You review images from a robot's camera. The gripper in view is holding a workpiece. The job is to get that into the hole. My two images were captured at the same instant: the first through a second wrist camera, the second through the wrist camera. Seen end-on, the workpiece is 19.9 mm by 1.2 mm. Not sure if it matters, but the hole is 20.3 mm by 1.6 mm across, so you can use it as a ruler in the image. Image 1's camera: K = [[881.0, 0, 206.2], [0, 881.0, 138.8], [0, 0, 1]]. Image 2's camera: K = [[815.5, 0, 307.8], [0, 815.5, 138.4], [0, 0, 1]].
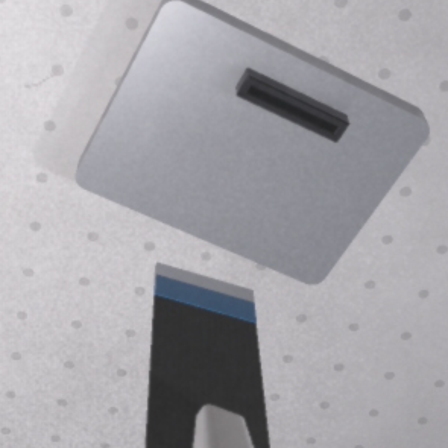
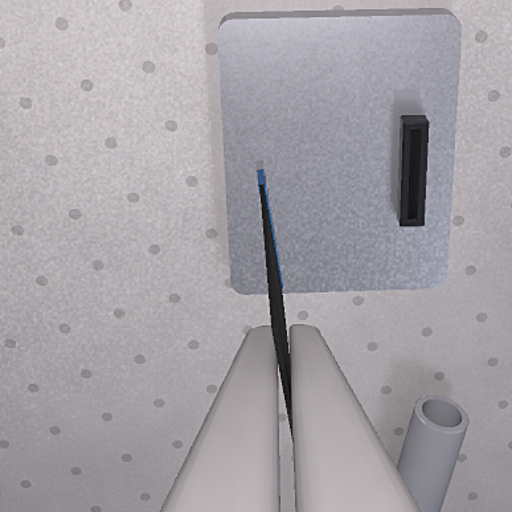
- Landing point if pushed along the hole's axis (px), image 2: (268, 159)
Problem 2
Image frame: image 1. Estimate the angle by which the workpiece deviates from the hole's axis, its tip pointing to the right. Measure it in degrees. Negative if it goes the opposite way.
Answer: -1.3
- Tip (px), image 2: (268, 211)
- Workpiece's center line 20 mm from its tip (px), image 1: (206, 345)
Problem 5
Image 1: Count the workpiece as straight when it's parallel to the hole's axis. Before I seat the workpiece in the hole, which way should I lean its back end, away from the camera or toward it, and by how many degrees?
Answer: Away from the camera, by 2.3 degrees.
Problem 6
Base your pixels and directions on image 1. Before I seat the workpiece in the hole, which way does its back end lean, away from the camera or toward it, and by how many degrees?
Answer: Toward the camera, by 2.3 degrees.
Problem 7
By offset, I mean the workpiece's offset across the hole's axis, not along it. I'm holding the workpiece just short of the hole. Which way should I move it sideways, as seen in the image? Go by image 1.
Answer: Right.
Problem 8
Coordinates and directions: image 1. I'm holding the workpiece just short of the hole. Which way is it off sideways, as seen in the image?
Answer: Left.
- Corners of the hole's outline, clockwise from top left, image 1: (251, 86), (338, 127), (334, 133), (247, 93)
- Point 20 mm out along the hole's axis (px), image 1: (303, 159)
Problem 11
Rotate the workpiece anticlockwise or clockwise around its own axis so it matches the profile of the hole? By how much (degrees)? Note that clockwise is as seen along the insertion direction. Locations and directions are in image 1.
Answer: 7.3° clockwise
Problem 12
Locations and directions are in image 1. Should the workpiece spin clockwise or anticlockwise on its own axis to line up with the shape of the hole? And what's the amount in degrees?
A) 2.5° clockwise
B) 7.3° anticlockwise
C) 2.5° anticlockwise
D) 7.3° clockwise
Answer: D
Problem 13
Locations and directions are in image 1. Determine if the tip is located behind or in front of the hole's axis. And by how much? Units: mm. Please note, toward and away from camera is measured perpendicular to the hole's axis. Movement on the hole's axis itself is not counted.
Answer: 22.8 mm behind
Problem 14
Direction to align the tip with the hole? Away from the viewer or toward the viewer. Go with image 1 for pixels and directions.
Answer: Toward
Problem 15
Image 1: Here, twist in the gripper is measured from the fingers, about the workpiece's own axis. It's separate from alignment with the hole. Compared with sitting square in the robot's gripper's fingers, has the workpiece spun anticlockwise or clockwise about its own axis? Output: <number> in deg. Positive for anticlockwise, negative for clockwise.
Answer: 7.3
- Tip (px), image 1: (204, 278)
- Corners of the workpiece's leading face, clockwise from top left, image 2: (256, 160), (262, 159), (279, 258), (273, 259)
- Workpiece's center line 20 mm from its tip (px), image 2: (274, 268)
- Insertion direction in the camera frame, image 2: [-0.04, -0.37, 0.93]
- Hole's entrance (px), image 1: (293, 110)
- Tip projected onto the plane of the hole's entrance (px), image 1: (204, 211)
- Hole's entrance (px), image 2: (414, 176)
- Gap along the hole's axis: 23.4 mm
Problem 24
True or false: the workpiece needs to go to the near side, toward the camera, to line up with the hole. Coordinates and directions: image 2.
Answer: False
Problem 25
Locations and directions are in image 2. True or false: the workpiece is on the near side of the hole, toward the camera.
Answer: True
